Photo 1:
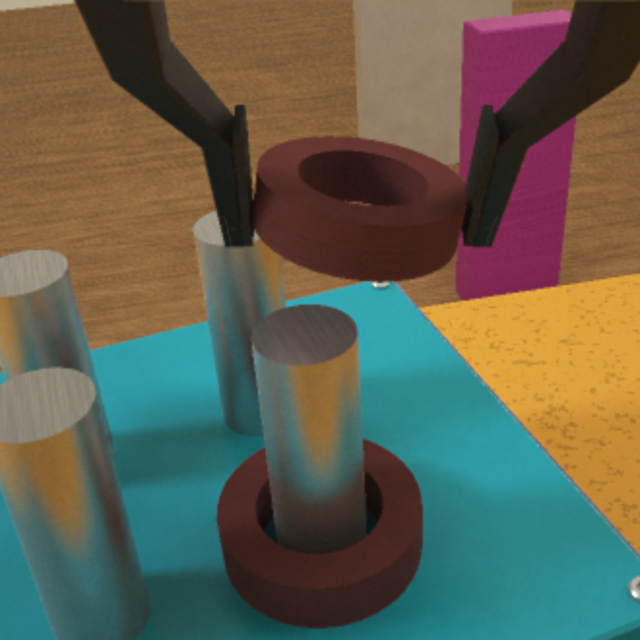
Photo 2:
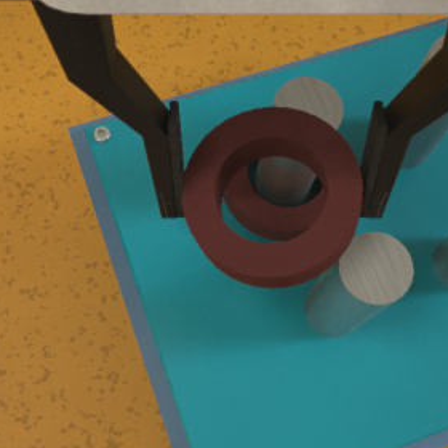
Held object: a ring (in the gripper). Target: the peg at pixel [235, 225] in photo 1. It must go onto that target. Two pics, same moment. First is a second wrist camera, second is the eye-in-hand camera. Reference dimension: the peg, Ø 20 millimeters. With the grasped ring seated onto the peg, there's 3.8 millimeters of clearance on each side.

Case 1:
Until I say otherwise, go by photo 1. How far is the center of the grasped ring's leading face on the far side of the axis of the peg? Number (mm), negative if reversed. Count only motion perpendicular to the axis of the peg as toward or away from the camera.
-16.6
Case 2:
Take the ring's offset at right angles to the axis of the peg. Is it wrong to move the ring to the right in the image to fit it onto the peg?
Yes
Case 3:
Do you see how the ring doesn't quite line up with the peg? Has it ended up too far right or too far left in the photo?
It's ended up too far right.
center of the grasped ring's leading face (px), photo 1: [354, 229]
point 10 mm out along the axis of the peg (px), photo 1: [230, 186]
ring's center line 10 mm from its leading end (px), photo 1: [361, 186]
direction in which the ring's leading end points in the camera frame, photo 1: [-0.12, 0.85, 0.51]
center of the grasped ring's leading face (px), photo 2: [273, 205]
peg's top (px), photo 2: [376, 267]
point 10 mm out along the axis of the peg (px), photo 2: [386, 257]
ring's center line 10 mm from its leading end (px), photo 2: [271, 192]
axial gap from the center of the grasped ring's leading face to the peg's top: 5.0 mm
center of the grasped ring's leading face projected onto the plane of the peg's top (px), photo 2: [271, 212]
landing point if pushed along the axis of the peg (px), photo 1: [355, 249]
